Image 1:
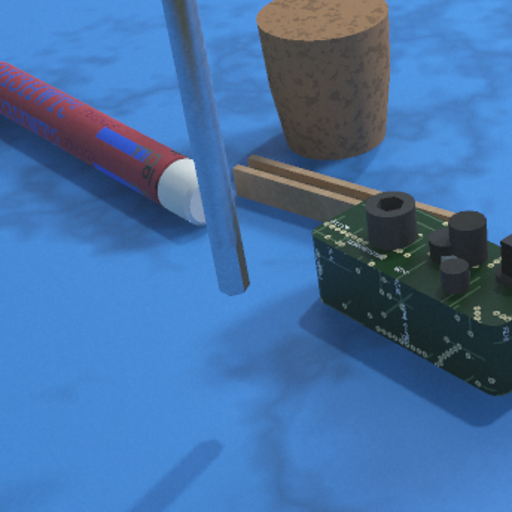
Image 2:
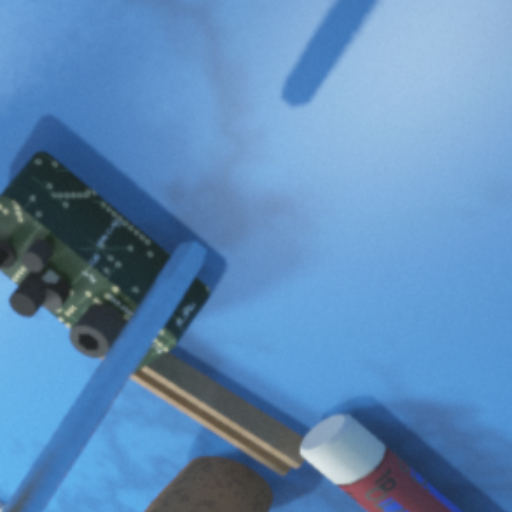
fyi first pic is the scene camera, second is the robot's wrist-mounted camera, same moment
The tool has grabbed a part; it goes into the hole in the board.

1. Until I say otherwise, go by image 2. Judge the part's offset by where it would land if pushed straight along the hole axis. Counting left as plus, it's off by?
-5.9 mm
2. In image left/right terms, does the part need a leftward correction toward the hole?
Yes
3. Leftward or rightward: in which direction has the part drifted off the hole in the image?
Rightward
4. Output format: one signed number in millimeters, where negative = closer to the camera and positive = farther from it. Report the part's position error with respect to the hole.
-38.7
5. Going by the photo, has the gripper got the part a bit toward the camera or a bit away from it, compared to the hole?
A bit toward the camera, 38.7 mm.
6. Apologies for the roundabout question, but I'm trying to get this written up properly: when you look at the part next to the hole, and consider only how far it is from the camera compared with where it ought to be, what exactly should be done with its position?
Move it farther from the camera
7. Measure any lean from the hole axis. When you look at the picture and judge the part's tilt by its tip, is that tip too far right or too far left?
The tip is too far left.
